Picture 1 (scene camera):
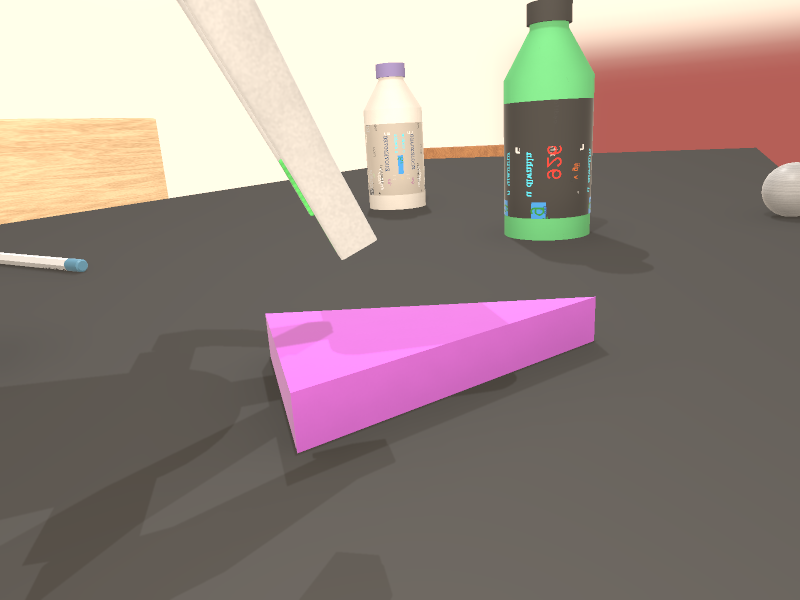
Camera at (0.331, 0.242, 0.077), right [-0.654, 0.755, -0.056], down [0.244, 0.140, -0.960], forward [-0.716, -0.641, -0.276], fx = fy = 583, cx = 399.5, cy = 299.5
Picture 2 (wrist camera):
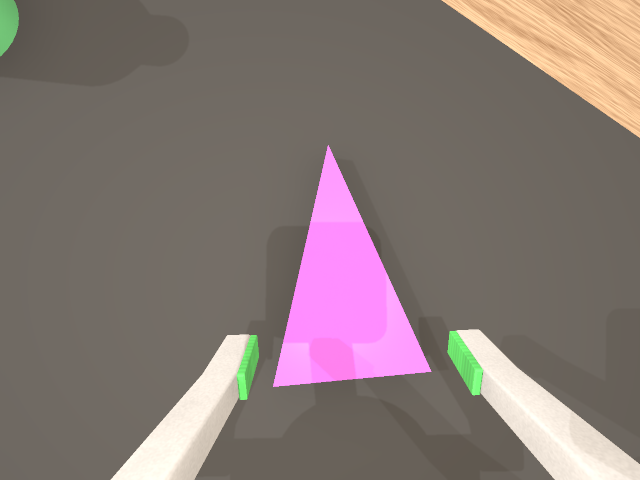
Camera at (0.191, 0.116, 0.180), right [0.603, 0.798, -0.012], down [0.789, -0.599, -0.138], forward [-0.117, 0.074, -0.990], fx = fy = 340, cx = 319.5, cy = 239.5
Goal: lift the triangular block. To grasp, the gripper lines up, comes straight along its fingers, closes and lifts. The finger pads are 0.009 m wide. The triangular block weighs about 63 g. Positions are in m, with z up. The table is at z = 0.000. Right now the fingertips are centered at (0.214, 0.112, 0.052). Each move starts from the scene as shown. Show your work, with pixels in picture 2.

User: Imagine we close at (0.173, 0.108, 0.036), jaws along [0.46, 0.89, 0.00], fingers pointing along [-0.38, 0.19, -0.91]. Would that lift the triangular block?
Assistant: Open fingertips: (202, 276) and (363, 248)
Their height above the table: 0.036 m
Way in: clear.
Between the pads: nothing. They close 0.019 m short of it.
Answer: No.

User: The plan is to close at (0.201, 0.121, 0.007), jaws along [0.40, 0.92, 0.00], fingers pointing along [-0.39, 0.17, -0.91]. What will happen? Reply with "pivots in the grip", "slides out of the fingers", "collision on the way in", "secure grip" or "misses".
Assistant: Open fingertips: (276, 313) and (409, 280)
Their height above the table: 0.007 m
Way in: clear.
The fingers overlap it by 0.013 m from their tips.
Width at the pads: 0.055 m
Once gripped, the pads press on it about 20° from head-on.
Weight: about 63 g
Center of mass: (342, 295)
The pads can hold that.
Answer: secure grip

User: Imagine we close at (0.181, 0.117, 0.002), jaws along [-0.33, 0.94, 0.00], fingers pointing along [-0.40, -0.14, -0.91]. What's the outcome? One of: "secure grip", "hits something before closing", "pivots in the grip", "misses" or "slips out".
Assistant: Open fingertips: (276, 325) and (349, 215)
Their height above the table: 0.002 m
Way in: a finger hits the triangular block at (280, 362).
Answer: hits something before closing

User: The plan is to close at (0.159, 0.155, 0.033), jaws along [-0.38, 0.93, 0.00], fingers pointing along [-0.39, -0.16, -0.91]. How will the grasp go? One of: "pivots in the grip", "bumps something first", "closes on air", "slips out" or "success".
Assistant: Open fingertips: (309, 242) and (387, 115)
Their height above the table: 0.033 m
Way in: clear.
Between the pads: nothing. They close 0.015 m short of it.
Answer: closes on air

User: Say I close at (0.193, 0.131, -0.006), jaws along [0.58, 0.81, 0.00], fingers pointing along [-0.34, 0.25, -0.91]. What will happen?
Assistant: Open fingertips: (285, 274) and (411, 271)
Their height above the table: -0.006 m
Way in: a finger hits the table at (277, 289).
Answer: A finger hits the table on the way in.
